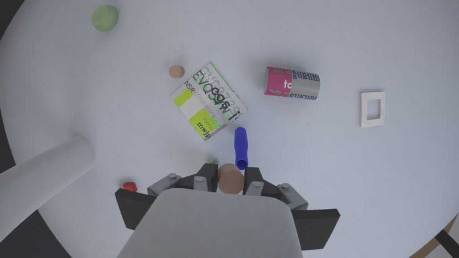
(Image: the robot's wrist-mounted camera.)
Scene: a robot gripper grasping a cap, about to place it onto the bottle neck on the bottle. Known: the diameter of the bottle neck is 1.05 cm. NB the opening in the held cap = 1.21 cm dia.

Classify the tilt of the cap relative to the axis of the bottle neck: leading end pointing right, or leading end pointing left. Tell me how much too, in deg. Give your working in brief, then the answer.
Leading end at (228, 174)
10 mm back along its center line: (230, 179)
If it were straight, that would be at (227, 181)
The difference has a component of 3.1 px right
At about 1.63 px/mm, that's 3.1 / 1.63 = 1.9 mm
Its rear end leans asin(1.9 / 10) = 11° that way, so its leading end points left
Final answer: 11° left
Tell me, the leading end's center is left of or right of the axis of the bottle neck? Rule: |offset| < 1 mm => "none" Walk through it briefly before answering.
Leading end at (228, 174), bottle neck at (241, 164)
Gap along the axis ≈ 24.2 mm
Pushed straight on, it lands at (230, 159)
Its miss has a component of 11.9 px left
Scale that way ≈ 1.27 px/mm
Offset = 11.9 / 1.27 = 9.4 mm
Final answer: Left
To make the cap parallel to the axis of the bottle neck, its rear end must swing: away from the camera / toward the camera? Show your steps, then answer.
Leading end at (228, 174)
10 mm back along its center line: (230, 179)
If it were straight, that would be at (227, 181)
The difference has a component of 2.2 px toward the camera
At about 1.38 px/mm, that's 2.2 / 1.38 = 1.6 mm
Its rear end leans asin(1.6 / 10) = 9° that way, so its leading end points away from the camera
Final answer: Away
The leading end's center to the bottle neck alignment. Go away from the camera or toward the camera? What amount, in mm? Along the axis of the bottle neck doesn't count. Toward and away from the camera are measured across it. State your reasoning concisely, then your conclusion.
Leading end at (228, 174), bottle neck at (241, 164)
Gap along the axis ≈ 24.2 mm
Pushed straight on, it lands at (230, 159)
Its miss has a component of 4.5 px toward the camera
Scale that way ≈ 1.14 px/mm
Offset = 4.5 / 1.14 = 3.9 mm
Final answer: 3.9 mm away
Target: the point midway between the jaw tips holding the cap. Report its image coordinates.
(230, 177)
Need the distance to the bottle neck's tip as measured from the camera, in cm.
14.7 cm
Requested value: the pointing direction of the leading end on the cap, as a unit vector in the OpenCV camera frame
[-0.15, -0.09, 0.99]
